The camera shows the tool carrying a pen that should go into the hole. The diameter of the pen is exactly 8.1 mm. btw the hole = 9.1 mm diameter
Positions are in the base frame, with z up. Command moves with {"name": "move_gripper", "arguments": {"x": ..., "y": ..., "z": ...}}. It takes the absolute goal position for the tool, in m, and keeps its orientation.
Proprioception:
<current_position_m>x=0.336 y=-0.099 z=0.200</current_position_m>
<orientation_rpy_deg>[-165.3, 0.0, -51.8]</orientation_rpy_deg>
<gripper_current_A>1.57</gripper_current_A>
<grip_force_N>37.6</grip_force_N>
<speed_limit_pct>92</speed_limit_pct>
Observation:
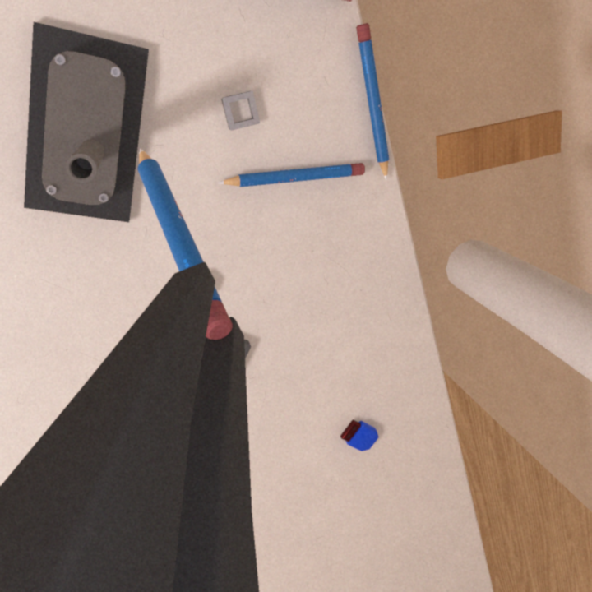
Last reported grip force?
37.6 N
